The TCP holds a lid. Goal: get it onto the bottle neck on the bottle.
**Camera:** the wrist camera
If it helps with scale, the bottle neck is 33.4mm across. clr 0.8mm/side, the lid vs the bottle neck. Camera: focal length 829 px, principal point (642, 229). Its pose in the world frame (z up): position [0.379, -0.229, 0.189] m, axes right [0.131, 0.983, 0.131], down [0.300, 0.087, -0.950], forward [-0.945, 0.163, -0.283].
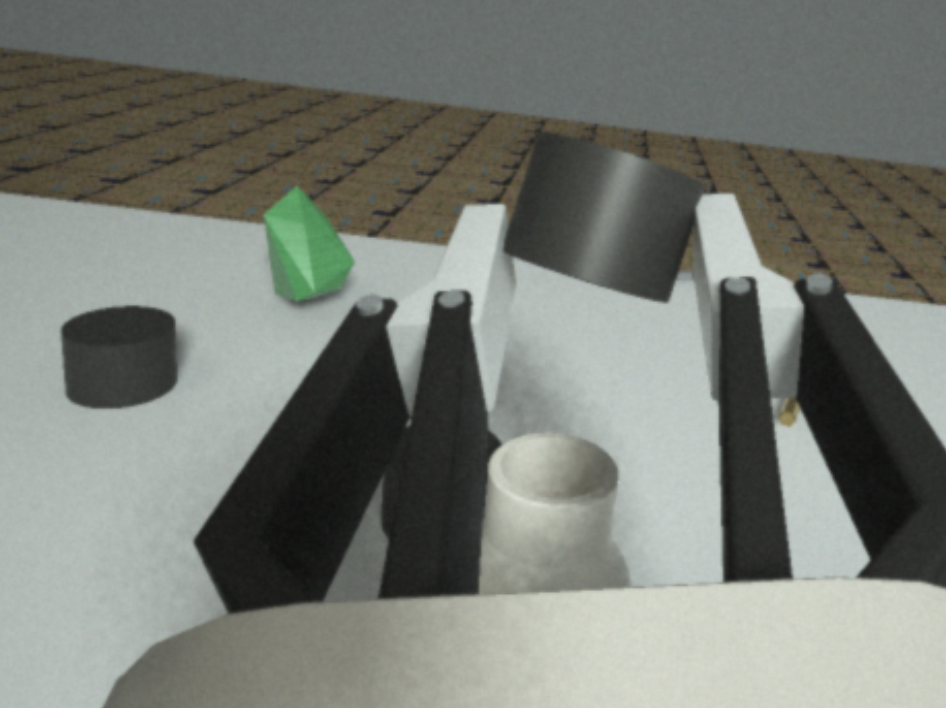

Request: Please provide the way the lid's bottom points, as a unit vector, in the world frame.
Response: [0.27, -0.22, -0.94]

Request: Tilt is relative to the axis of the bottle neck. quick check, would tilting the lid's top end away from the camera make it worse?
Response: yes

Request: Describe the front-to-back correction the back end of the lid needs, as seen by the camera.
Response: Leaning toward the camera

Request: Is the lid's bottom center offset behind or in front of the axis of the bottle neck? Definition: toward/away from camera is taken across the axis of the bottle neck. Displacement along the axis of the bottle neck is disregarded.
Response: In front

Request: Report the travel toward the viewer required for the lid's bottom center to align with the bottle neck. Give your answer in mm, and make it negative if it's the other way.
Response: -9

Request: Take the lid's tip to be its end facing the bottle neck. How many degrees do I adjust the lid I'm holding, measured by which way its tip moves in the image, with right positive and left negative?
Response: 11°

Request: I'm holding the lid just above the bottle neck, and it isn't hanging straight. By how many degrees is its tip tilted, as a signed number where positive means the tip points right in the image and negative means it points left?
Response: -11°

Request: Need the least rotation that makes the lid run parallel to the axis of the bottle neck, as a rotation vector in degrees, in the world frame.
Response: [13, 16, 0]

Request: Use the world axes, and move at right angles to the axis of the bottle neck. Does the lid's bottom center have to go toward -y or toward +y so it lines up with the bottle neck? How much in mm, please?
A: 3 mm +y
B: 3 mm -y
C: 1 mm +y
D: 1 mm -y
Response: D

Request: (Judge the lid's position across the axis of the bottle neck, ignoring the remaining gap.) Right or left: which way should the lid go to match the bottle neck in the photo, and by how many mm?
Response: Left, 2 mm

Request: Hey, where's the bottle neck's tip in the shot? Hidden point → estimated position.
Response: (554, 466)

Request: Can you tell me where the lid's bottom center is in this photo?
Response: (585, 276)

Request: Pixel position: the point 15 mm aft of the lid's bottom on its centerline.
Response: (605, 213)

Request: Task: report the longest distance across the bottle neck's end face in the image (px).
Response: 125 px

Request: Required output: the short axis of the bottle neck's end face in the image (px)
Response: 71 px

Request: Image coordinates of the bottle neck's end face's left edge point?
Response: (491, 460)

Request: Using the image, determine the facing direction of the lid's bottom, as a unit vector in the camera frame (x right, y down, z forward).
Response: [-0.30, 0.95, -0.02]

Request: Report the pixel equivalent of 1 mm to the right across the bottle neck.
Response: 3.9

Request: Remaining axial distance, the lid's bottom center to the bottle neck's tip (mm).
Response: 56 mm

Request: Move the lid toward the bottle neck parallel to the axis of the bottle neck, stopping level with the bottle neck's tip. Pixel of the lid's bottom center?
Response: (560, 487)

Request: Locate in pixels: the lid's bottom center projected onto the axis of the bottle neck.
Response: (578, 262)
